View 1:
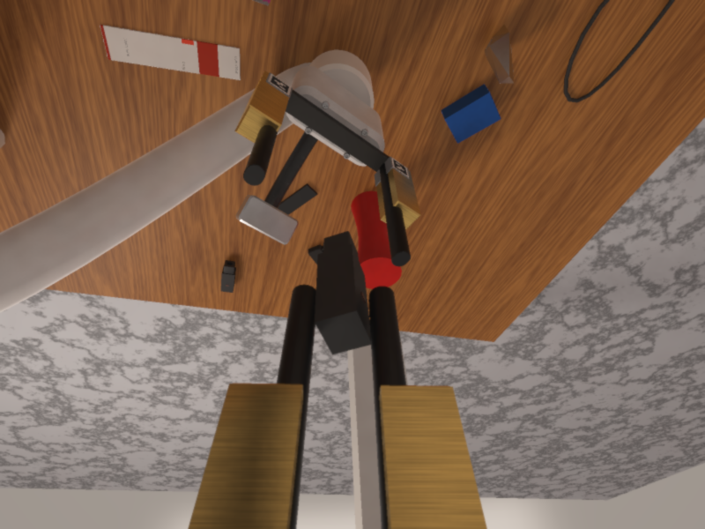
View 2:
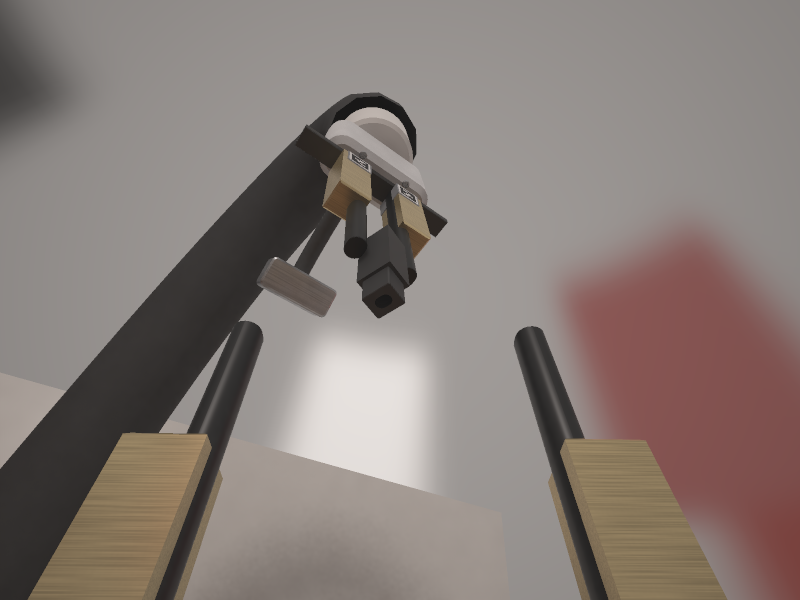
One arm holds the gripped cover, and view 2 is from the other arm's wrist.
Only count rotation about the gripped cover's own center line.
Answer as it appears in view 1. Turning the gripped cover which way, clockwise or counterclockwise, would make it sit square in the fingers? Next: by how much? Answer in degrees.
Clockwise, 20°
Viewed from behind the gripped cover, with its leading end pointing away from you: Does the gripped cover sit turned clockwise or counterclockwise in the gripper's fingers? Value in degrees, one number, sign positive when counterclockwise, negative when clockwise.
20
